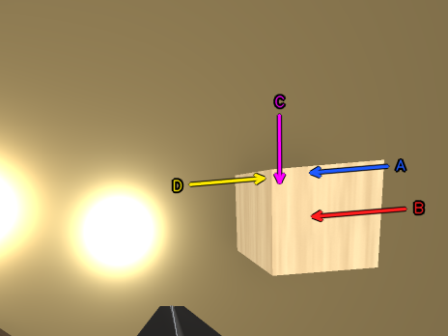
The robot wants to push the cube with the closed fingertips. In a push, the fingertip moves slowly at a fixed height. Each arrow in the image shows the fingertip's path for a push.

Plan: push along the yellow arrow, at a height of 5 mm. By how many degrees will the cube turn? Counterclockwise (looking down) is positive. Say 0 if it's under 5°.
-37

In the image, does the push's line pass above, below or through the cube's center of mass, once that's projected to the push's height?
Above it

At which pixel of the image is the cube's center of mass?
[295, 214]

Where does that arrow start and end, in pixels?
From [190, 184] to [263, 178]
